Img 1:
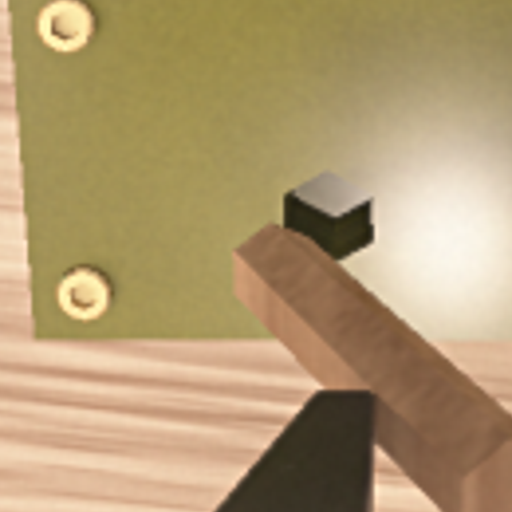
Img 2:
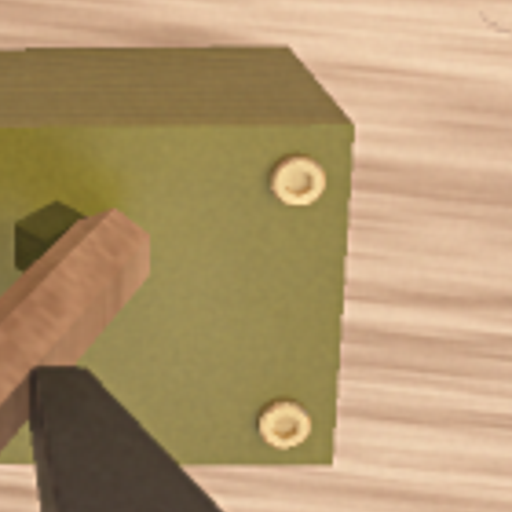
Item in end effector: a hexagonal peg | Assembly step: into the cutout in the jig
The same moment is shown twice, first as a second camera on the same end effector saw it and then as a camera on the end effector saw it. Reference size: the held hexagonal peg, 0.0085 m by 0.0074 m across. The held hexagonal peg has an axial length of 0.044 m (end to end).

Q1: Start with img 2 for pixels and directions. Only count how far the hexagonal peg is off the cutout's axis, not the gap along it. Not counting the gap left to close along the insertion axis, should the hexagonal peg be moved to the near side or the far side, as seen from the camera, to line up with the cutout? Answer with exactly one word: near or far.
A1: far
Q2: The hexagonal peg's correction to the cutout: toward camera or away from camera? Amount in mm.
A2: Away from camera, 0.8 mm.
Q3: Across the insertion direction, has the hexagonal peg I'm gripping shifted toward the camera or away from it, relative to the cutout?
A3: It has shifted toward the camera.
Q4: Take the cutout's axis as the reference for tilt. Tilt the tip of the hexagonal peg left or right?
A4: Left
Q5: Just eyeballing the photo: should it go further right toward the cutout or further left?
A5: It should go further left.
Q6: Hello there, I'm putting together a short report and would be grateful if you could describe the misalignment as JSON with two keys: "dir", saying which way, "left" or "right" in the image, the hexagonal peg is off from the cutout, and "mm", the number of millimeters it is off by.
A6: {"dir": "right", "mm": 5.4}
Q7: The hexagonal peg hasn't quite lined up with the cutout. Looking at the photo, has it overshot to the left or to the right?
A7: It has overshot to the right.
